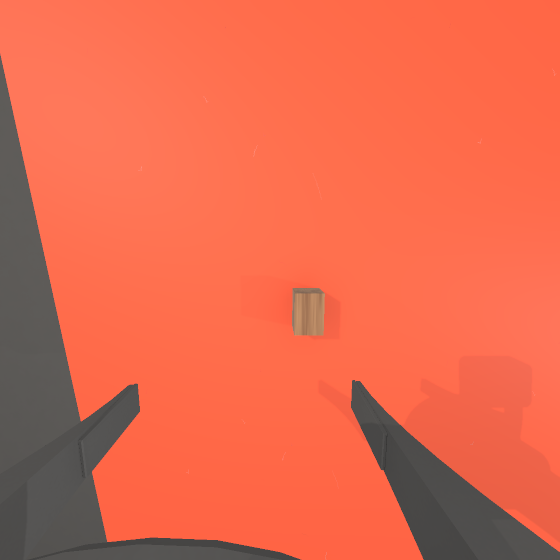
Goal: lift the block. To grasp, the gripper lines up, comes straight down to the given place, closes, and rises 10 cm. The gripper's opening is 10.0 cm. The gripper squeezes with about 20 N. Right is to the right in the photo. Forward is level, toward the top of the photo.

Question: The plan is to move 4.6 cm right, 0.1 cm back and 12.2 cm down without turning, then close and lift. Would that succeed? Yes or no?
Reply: Yes
